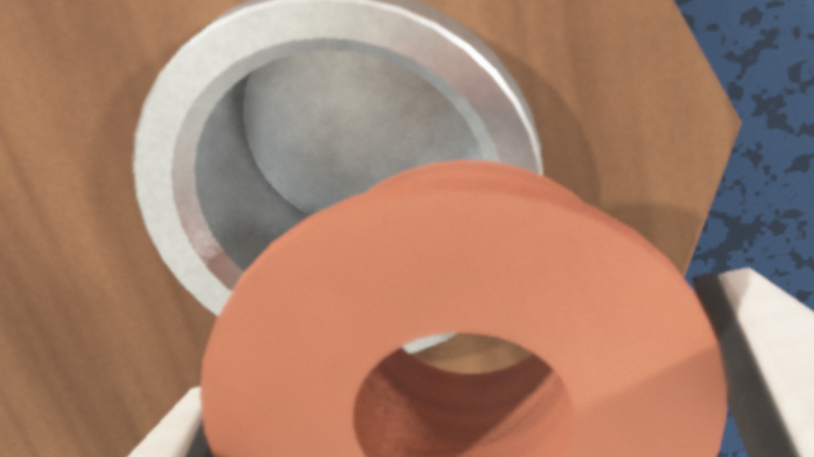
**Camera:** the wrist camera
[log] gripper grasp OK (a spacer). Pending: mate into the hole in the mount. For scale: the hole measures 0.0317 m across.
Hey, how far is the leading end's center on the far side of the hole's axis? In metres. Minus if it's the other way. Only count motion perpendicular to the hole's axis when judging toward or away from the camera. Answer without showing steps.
0.0038

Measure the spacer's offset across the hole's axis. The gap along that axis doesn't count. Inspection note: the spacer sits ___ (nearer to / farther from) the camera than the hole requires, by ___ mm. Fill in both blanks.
Farther from, 3.8 mm
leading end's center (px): (469, 301)
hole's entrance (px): (339, 198)
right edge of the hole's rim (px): (484, 226)
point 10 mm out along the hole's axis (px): (320, 247)
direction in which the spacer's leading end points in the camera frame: [0.00, -0.42, 0.91]
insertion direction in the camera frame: [0.00, -0.42, 0.91]
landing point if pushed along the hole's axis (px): (472, 254)
